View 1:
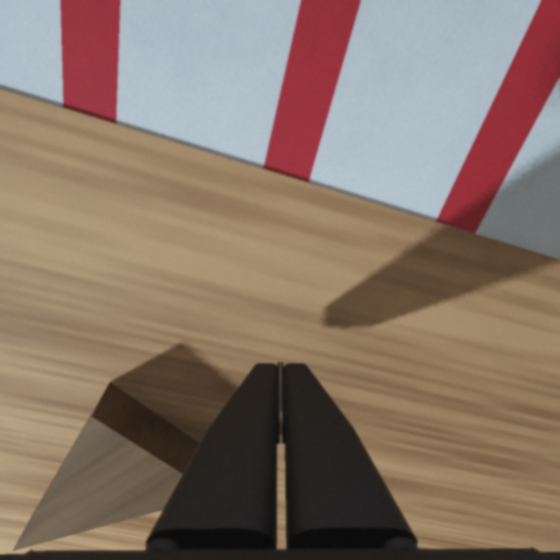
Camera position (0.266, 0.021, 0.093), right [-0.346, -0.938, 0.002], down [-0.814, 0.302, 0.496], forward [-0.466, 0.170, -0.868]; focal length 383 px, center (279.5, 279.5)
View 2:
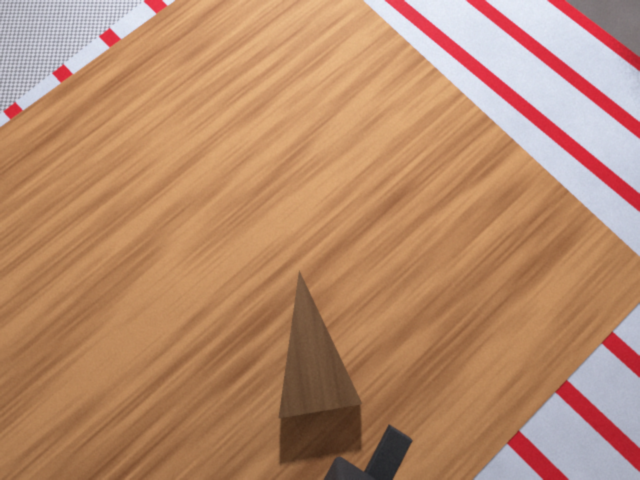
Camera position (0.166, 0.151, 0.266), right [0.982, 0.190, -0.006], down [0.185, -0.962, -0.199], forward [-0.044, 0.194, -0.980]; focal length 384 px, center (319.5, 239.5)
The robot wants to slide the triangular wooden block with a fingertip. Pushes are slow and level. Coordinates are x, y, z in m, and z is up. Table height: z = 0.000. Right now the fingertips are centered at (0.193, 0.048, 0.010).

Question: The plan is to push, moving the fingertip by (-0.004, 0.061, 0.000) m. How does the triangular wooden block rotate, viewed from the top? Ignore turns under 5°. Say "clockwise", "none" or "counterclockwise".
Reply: counterclockwise

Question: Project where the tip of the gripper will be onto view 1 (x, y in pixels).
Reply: (106, 430)

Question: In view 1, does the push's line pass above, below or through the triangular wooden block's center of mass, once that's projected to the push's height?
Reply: Above it
